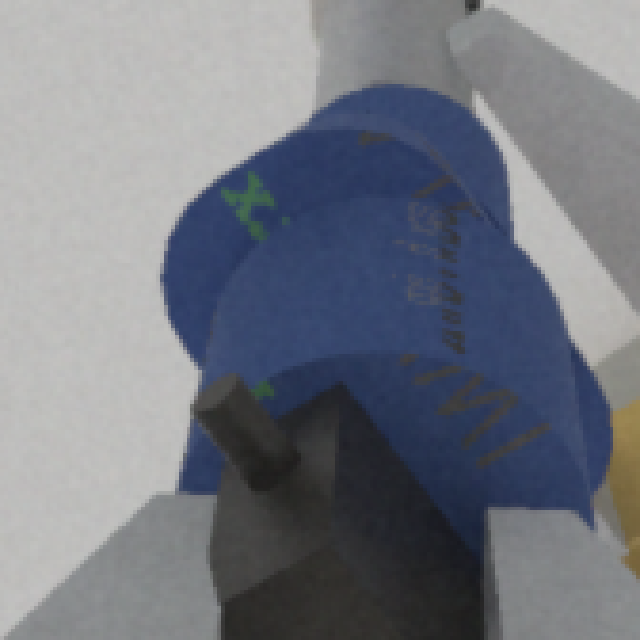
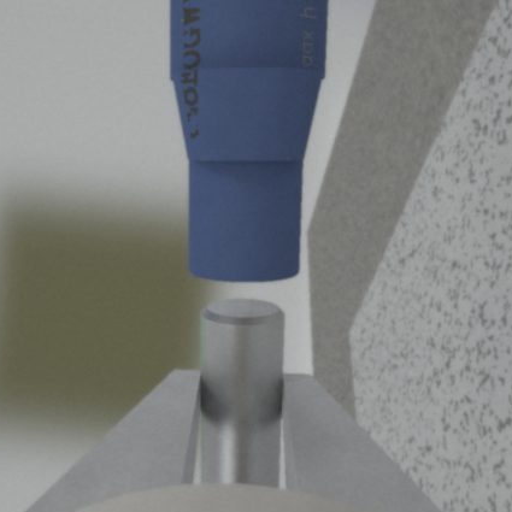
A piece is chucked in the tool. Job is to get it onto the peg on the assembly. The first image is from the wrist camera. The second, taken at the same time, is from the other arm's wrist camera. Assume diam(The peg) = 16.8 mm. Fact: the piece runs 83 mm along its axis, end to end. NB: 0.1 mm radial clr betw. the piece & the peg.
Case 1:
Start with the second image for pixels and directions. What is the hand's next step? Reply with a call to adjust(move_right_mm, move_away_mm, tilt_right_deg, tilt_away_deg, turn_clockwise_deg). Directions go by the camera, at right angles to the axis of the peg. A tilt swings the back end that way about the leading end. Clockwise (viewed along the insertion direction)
adjust(0.0, 0.0, 0, -1, 0)
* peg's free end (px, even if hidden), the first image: (393, 163)
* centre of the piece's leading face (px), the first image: (393, 191)
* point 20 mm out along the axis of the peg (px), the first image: (393, 246)
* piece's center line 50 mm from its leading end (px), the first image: (384, 446)
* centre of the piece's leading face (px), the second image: (243, 271)
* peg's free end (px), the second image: (242, 307)
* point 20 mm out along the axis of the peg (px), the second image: (244, 207)
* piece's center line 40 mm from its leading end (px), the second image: (247, 58)
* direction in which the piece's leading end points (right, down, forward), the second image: [0.00, 0.98, 0.21]
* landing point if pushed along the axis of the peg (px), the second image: (243, 307)
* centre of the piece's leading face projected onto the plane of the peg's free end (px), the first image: (393, 162)
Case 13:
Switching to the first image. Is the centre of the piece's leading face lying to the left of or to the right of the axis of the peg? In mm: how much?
0 mm
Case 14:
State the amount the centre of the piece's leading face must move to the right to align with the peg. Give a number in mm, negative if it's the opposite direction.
0
